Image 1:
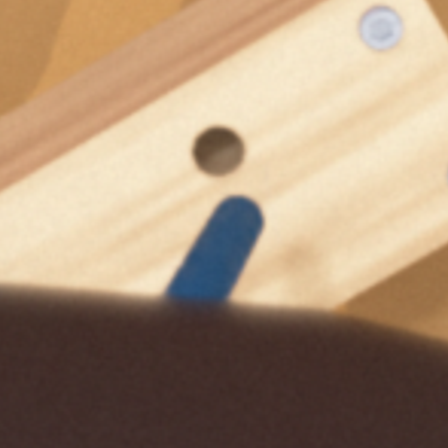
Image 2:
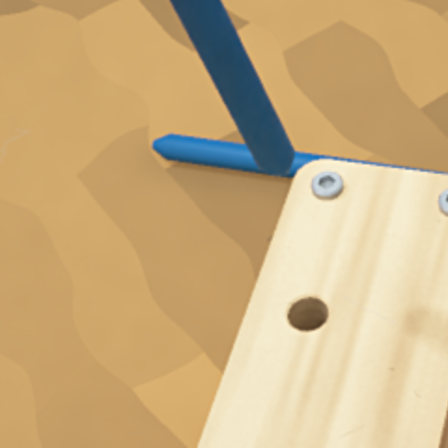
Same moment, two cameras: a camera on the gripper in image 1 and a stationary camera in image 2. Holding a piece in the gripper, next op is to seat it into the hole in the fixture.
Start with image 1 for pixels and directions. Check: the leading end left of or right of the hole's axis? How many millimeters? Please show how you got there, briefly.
Leading end at (242, 212), hole at (218, 152)
Gap along the axis ≈ 27.2 mm
Pushed straight in, it lands at (231, 135)
Its miss has a component of 14.9 px right
Scale that way ≈ 9.25 px/mm
Offset = 14.9 / 9.25 = 1.6 mm
Answer: 1.6 mm right
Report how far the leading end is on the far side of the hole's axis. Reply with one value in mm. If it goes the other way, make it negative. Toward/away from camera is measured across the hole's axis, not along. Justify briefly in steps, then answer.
Image 1: leading end at (242, 212), hole at (218, 152)
Image 2: leading end at (282, 170), hole at (308, 312)
Let g be the gap along the axis, d the offset away from image 1's camera, and s the offset to the right in image 1
s ≈ 1.6 mm
In image 1 it looks 5.9 mm out along the axis: 0.28 g + 0.96 d - 0.01 s = 5.9
In image 2 it looks 17.8 mm out along the axis: 0.58 g - 0.6 d + 0.55 s = 17.8
Solving: g = 27.3 mm, d = -1.8 mm
Answer: -1.8
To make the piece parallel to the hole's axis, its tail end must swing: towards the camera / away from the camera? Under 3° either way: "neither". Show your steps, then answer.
Leading end at (242, 212)
20 mm back along its center line: (210, 270)
If it were straight, that would be at (253, 285)
The difference has a component of 18.5 px towards the camera
At about 11.16 px/mm, that's 18.5 / 11.16 = 1.7 mm
Its tail end leans asin(1.7 / 20) = 5° that way, so its leading end points away from the camera
Answer: away
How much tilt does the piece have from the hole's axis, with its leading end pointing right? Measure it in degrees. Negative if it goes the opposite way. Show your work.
Leading end at (242, 212)
20 mm back along its center line: (210, 270)
If it were straight, that would be at (253, 285)
The difference has a component of 40.4 px left
At about 11.75 px/mm, that's 40.4 / 11.75 = 3.4 mm
Its tail end leans asin(3.4 / 20) = 10° that way, so its leading end points right
Answer: 10
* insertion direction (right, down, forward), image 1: [0.00, -0.21, 0.98]
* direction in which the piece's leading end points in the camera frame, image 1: [0.18, -0.15, 0.97]
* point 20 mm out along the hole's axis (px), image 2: (291, 221)
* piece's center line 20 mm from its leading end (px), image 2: (232, 72)
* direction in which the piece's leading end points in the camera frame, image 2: [0.20, 0.64, 0.74]
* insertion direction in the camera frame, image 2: [0.03, 0.73, 0.69]
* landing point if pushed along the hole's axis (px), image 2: (305, 298)
